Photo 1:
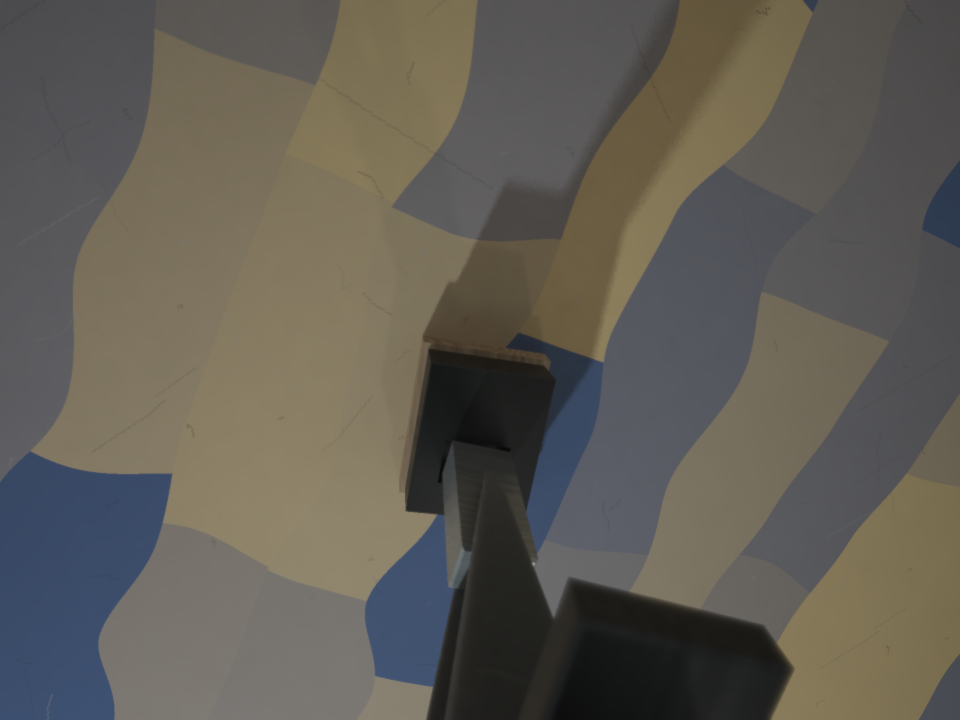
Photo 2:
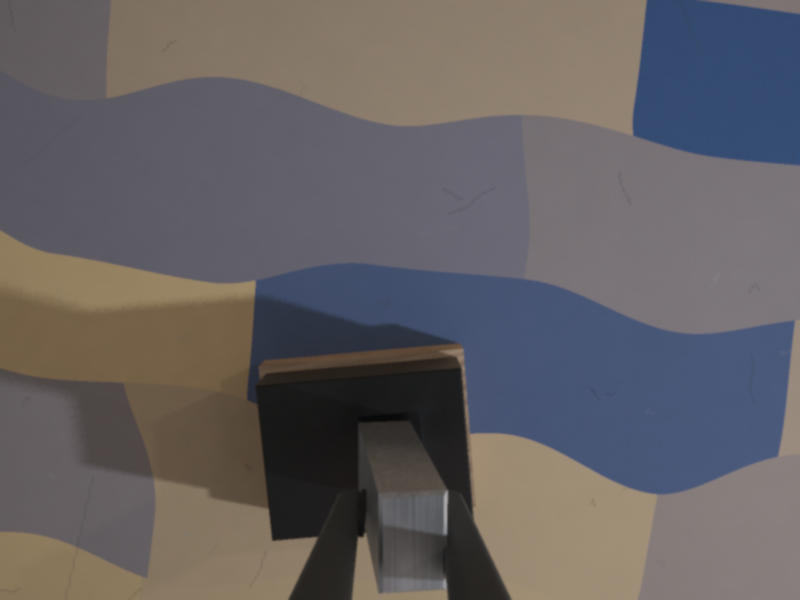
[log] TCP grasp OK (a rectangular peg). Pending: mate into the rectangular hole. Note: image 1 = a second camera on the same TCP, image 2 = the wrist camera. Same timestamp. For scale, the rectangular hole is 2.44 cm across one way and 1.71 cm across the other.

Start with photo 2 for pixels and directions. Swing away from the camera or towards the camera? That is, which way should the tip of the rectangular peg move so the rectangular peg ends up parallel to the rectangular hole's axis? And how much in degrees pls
0°
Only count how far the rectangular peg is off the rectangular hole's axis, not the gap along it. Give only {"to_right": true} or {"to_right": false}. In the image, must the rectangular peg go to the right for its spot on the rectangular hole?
{"to_right": true}
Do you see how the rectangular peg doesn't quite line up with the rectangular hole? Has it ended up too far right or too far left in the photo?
It's ended up too far left.
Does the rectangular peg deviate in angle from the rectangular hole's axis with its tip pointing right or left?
left
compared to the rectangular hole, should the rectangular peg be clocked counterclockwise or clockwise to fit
counterclockwise
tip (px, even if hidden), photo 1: (476, 462)
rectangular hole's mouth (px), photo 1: (474, 465)
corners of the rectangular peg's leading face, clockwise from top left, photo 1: (454, 441), (507, 452), (497, 481), (445, 471)
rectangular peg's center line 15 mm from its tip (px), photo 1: (479, 486)
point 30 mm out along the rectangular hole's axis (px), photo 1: (485, 507)
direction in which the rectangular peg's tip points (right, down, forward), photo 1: [-0.09, -0.38, 0.92]
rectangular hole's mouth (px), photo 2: (392, 455)
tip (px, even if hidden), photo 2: (383, 458)
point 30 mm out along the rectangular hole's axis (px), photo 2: (391, 493)
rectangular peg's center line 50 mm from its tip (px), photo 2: (408, 530)
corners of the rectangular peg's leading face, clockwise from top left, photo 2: (361, 424), (406, 423), (406, 491), (361, 493)
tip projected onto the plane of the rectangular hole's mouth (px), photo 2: (383, 456)
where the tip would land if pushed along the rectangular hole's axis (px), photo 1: (475, 459)
